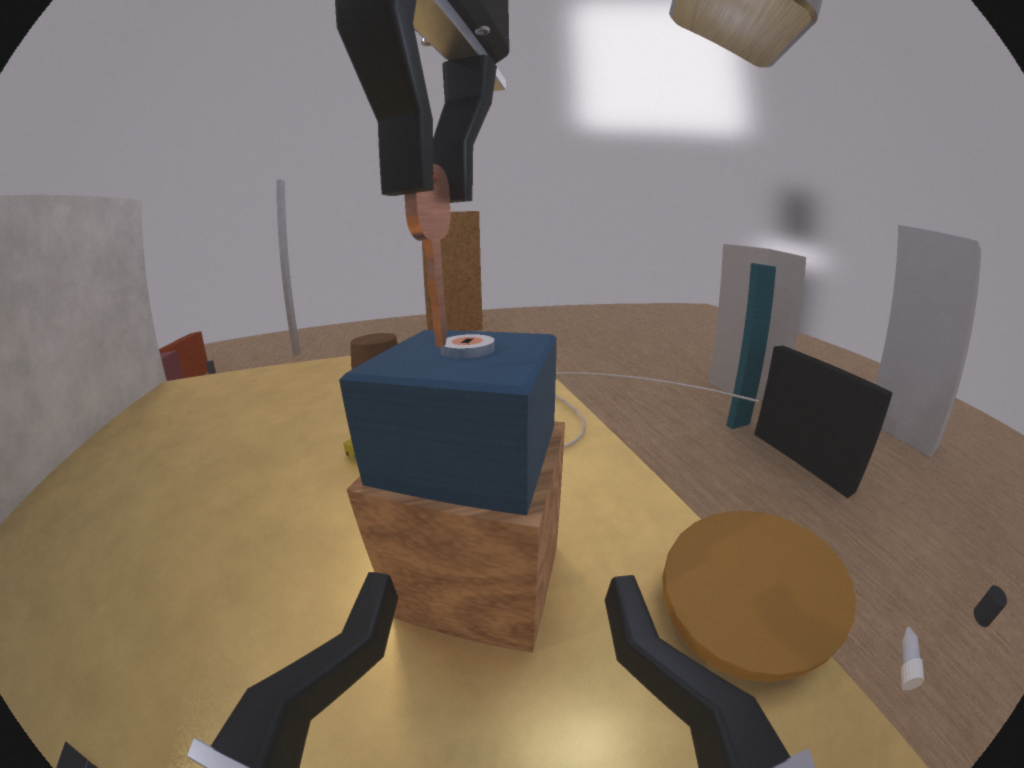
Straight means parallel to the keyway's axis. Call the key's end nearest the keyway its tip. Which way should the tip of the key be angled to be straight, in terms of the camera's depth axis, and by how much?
Toward the camera, 4°
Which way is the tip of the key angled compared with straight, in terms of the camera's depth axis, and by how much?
Away from the camera, 4°
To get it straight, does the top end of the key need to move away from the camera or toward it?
Away
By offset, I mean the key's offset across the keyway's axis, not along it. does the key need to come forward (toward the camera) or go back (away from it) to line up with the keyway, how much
back, 25.6 mm
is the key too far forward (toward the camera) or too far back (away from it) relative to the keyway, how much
too far forward, 25.6 mm
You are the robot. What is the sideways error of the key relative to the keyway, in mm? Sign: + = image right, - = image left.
-9.3 mm
